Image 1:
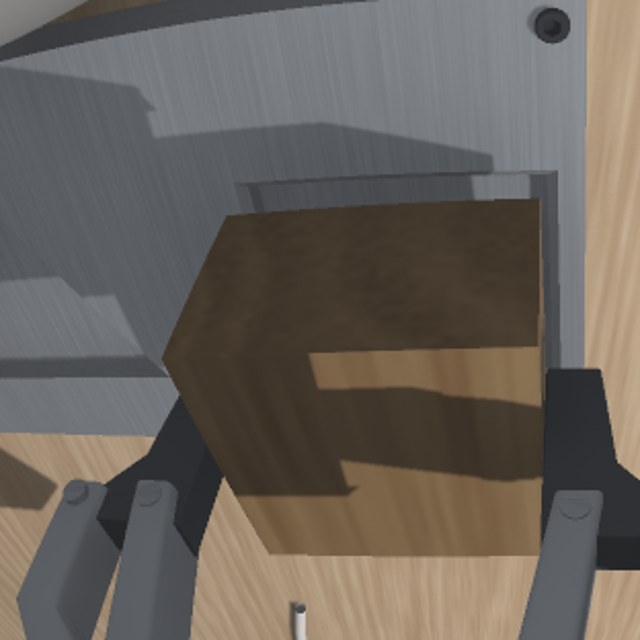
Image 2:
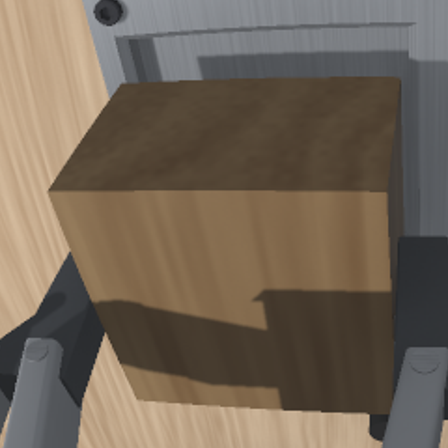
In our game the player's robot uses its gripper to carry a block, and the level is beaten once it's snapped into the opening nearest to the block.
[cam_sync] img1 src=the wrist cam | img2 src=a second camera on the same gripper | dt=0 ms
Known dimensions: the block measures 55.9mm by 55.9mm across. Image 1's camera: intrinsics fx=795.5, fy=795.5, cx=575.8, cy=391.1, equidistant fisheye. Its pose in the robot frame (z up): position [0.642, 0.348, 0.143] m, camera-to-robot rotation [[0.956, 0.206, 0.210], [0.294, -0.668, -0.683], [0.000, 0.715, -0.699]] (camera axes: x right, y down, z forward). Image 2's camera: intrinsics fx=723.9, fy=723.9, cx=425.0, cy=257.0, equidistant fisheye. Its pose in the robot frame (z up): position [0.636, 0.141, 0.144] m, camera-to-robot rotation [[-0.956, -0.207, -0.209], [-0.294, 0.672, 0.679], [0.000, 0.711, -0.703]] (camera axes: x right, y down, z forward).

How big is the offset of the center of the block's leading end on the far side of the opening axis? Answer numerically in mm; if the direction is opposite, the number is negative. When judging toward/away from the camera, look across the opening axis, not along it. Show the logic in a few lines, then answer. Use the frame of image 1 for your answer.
Image 1: leading end at (400, 323), opening at (409, 304)
Image 2: leading end at (271, 194), opening at (277, 152)
Let g be the gap along the axis, d the offset away from image 1's camera, and s the offset to the right in image 1
s ≈ -0.9 mm
In image 1 it looks 3.9 mm out along the axis: 0.65 g + 0.76 d = 3.9
In image 2 it looks 8.9 mm out along the axis: 0.62 g - 0.78 d = 8.9
Solving: g = 10.0 mm, d = -3.4 mm
Final answer: -3.4
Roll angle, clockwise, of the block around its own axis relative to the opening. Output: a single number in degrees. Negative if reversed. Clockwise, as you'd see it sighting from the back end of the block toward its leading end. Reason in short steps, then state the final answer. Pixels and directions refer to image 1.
Across its leading end, its midline runs from (265, 328) to (544, 319)
Matched to the opening, that would run from (265, 328) to (544, 319)
So it's rolled about 0°
Final answer: 0
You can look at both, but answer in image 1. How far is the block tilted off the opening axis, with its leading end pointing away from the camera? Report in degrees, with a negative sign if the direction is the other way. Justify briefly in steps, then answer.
Leading end at (400, 323)
30 mm back along its center line: (379, 446)
If it were straight, that would be at (372, 440)
The difference has a component of 4.0 px away from the camera
At about 3.75 px/mm, that's 4.0 / 3.75 = 1.1 mm
Its back end leans asin(1.1 / 30) = 2° that way, so its leading end points toward the camera
Final answer: -2
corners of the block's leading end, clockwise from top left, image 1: (226, 215), (539, 198), (548, 413), (299, 418)
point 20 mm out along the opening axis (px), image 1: (393, 372)
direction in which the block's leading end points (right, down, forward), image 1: [-0.03, -0.75, 0.66]
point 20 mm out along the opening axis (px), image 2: (262, 212)
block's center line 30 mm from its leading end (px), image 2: (241, 295)
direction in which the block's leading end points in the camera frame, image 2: [0.03, -0.68, 0.74]
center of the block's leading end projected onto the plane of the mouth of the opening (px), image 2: (279, 165)
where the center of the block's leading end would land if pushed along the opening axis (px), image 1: (408, 291)
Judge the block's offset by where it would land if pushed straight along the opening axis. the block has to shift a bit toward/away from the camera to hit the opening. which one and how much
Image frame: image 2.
toward, 3.5 mm
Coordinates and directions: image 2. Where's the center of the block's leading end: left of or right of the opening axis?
right
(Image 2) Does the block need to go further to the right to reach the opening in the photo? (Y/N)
N
